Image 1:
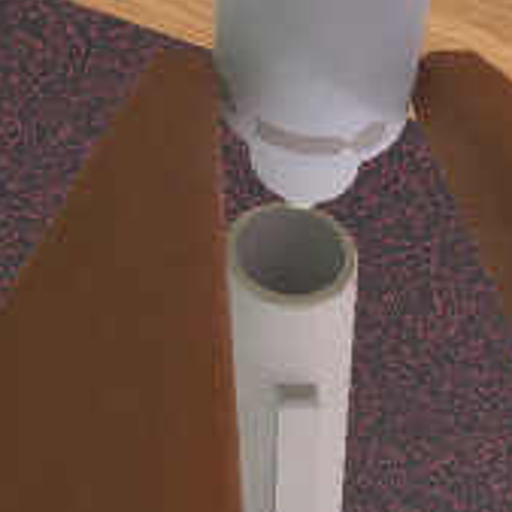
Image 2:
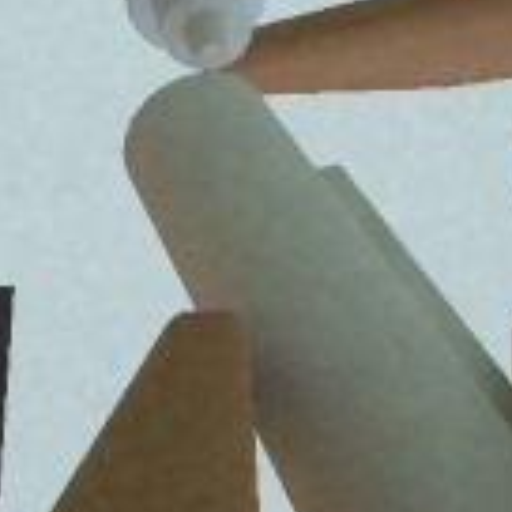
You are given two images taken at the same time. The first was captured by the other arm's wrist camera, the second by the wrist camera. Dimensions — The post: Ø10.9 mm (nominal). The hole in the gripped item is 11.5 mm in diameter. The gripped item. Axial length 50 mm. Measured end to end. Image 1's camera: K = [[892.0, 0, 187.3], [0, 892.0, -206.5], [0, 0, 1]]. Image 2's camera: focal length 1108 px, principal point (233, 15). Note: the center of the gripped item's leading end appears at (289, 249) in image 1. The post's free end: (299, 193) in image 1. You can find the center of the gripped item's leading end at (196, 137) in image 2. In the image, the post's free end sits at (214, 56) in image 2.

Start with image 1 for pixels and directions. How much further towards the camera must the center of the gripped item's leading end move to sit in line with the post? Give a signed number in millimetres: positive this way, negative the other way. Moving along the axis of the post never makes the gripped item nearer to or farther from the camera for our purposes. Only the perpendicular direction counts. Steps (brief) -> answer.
Image 1: leading end at (289, 249), post at (299, 193)
Image 2: leading end at (196, 137), post at (214, 56)
Let g be the gap along the axis, d the offset away from image 1's camera, and s the offset to the right in image 1
s ≈ -0.4 mm
In image 1 it looks 5.4 mm out along the axis: 0.59 g - 0.81 d = 5.4
In image 2 it looks -3.4 mm across the axis (right is positive): -1.0 d - 0.03 s = -3.4
Solving: g = 13.8 mm, d = 3.4 mm
Answer: 3.4
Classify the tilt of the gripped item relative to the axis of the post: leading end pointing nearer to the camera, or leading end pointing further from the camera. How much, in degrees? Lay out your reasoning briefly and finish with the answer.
Leading end at (289, 249)
30 mm back along its center line: (282, 456)
If it were straight, that would be at (275, 397)
The difference has a component of 59.1 px nearer to the camera
At about 9.31 px/mm, that's 59.1 / 9.31 = 6.3 mm
Its tail end leans asin(6.3 / 30) = 12° that way, so its leading end points further from the camera
Answer: 12° further
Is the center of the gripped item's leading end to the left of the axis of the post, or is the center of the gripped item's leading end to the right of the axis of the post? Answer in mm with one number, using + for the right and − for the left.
-0.4
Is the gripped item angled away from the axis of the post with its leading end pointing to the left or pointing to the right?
left
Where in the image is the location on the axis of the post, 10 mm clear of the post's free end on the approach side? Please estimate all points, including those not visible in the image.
(293, 257)
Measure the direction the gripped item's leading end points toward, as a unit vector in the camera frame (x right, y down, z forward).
[-0.01, -0.95, -0.31]
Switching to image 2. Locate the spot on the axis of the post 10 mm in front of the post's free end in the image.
(227, 108)
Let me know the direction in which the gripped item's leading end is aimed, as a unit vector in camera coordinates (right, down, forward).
[-0.35, -0.44, 0.82]
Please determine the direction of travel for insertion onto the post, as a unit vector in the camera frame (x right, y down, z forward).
[-0.14, -0.46, 0.88]
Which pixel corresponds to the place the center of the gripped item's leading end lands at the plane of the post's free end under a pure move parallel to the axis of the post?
(180, 60)
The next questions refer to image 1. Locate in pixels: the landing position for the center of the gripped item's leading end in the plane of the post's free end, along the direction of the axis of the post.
(298, 161)
